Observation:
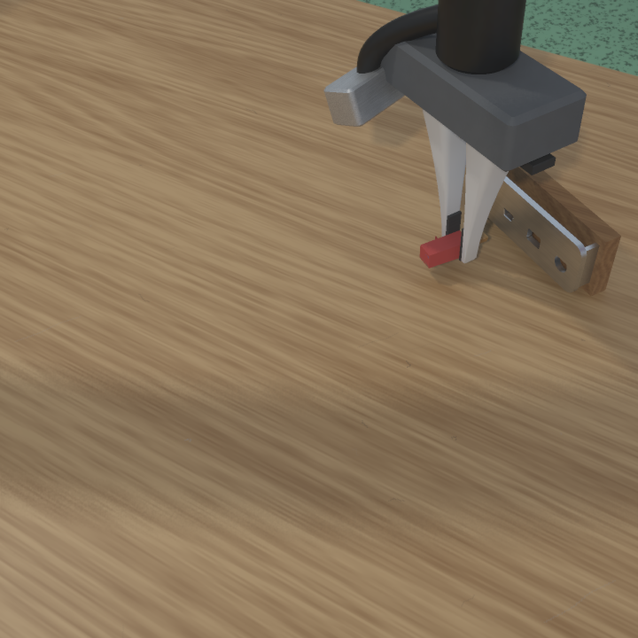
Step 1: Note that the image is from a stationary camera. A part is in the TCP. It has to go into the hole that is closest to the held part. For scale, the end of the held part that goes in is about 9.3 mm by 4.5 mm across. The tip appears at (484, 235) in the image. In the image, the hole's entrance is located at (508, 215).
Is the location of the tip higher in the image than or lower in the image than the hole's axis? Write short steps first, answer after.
Tip at (484, 235), hole at (508, 215)
Gap along the axis ≈ 20.7 mm
Pushed straight in, it lands at (510, 224)
Its miss has a component of 9.9 px toward the bottom of the picture
Scale that way ≈ 1.56 px/mm
Offset = 9.9 / 1.56 = 6.3 mm
So: Lower
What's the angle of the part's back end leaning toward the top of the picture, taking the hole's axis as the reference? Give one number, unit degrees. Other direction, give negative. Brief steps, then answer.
Tip at (484, 235)
30 mm back along its center line: (443, 250)
If it were straight, that would be at (444, 251)
The difference has a component of 2.1 px toward the top of the picture
At about 1.6 px/mm, that's 2.1 / 1.6 = 1.3 mm
Its back end leans asin(1.3 / 30) = 2° that way, so its tip points toward the bottom of the picture
So: +2
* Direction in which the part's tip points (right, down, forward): [0.91, -0.32, 0.27]
